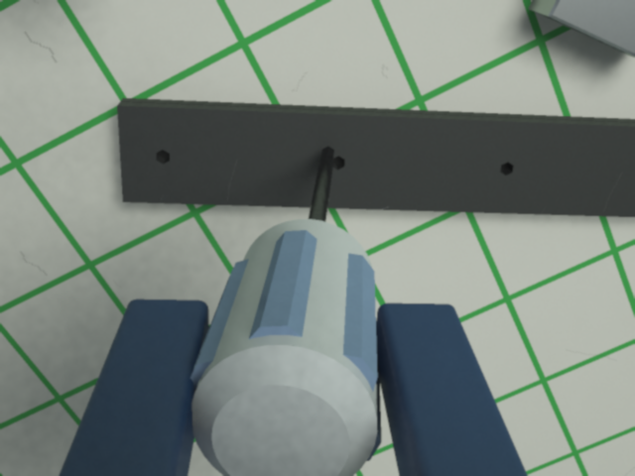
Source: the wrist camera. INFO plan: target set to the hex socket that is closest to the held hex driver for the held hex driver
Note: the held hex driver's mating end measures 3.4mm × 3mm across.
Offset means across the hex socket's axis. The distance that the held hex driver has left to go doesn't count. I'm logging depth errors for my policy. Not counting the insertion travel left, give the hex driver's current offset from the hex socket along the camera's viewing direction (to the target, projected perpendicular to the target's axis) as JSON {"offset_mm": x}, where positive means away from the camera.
{"offset_mm": -3.4}
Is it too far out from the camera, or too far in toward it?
Too far in toward the camera, 3.4 mm.
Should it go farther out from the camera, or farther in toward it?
Farther out from the camera, 3.4 mm.
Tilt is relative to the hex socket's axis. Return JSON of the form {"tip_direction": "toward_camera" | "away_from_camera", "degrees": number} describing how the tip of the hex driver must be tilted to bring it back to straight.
{"tip_direction": "toward_camera", "degrees": 2.7}
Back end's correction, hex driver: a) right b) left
a
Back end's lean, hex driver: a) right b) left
b
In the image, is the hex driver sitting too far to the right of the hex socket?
No
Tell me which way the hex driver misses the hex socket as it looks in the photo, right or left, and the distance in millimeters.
Left, 1.7 millimeters
